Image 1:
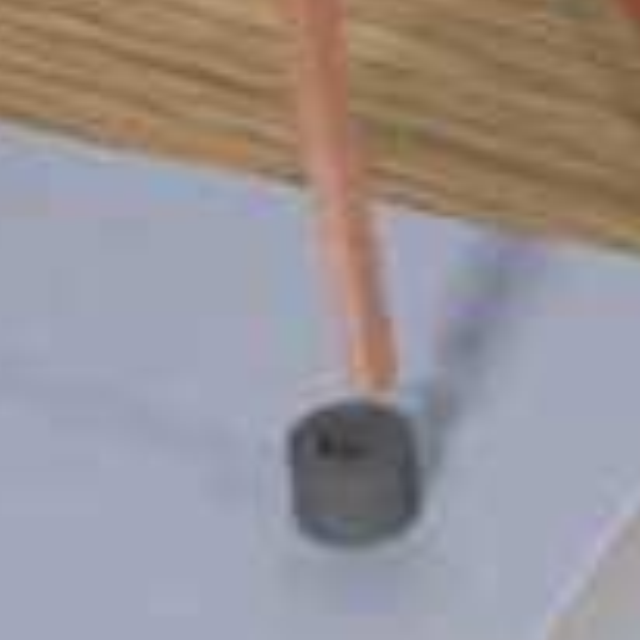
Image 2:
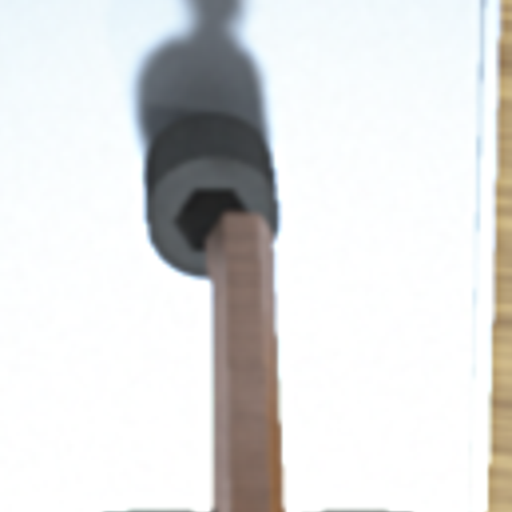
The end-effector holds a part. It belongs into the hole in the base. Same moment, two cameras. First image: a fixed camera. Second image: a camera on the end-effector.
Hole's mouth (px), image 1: (349, 438)
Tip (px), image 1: (372, 382)
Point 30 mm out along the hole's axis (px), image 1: (307, 59)
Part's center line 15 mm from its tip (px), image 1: (341, 197)
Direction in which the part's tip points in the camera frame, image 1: [0.04, 0.80, 0.60]
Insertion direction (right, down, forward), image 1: [-0.01, 0.81, 0.59]
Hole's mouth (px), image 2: (213, 220)
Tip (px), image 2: (241, 237)
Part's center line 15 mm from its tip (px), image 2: (245, 381)
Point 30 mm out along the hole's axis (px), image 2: (239, 507)
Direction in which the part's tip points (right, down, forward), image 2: [-0.02, -0.33, 0.94]
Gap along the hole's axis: 4.2 mm
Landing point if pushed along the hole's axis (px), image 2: (238, 202)
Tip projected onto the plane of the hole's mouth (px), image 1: (378, 433)

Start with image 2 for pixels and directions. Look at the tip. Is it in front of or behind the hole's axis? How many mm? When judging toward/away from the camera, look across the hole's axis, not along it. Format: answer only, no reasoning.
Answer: In front, 1.0 mm

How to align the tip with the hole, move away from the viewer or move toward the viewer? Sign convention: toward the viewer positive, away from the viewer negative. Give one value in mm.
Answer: -1.0

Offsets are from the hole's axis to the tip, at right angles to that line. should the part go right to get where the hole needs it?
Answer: no

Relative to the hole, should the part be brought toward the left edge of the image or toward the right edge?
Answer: It should be brought toward the left edge.

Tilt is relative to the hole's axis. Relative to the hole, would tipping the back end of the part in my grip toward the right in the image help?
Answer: Yes

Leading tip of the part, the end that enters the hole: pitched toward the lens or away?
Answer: Toward the lens

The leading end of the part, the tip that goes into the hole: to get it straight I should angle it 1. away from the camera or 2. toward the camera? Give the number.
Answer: 1

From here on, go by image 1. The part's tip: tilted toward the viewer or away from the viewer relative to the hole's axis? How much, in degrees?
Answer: 0°

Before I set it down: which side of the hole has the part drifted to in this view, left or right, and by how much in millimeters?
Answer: Right, 1.9 millimeters

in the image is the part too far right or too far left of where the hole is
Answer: too far right
